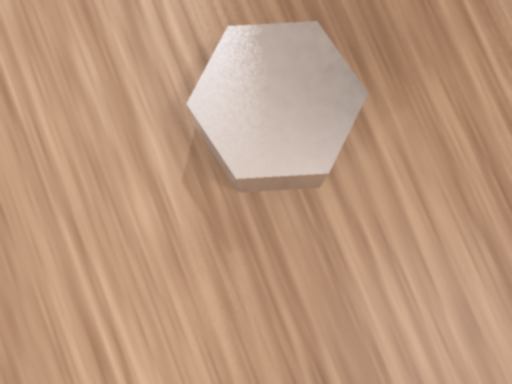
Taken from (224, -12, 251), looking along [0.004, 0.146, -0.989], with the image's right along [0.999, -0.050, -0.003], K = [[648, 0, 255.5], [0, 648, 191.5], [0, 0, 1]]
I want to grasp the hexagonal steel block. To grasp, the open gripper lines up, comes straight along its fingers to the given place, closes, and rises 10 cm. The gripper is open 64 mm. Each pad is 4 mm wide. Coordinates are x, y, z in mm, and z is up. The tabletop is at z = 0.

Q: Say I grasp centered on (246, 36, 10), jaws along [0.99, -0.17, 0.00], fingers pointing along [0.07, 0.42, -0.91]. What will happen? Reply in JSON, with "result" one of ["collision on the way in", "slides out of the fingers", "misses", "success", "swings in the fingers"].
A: {"result": "collision on the way in"}
